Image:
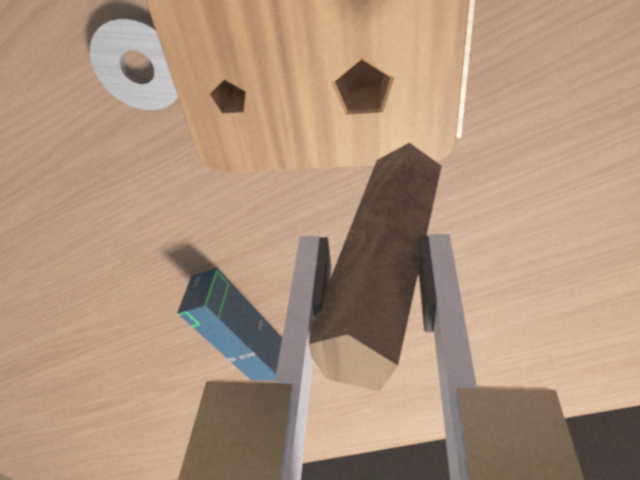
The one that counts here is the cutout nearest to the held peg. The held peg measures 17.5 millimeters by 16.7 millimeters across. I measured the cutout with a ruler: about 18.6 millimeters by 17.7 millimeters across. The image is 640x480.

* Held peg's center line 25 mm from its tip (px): (390, 232)
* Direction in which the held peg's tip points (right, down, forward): [0.30, -0.67, 0.68]
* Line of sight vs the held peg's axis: 36 degrees
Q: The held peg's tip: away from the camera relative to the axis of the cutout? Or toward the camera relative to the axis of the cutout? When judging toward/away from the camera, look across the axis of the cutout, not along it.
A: Away
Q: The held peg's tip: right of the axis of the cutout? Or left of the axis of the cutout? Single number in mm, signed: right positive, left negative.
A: +12.7
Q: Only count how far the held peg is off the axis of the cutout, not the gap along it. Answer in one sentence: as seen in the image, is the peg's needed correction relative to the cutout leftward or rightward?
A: Its needed correction is leftward.
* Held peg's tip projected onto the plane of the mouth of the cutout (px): (401, 101)
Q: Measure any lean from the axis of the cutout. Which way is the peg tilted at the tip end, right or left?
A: Right
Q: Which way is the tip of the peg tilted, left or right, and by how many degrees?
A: Right, 13 degrees
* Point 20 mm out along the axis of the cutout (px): (361, 118)
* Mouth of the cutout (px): (362, 89)
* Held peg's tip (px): (408, 171)
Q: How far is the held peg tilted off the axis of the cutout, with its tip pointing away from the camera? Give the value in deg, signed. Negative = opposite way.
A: 0
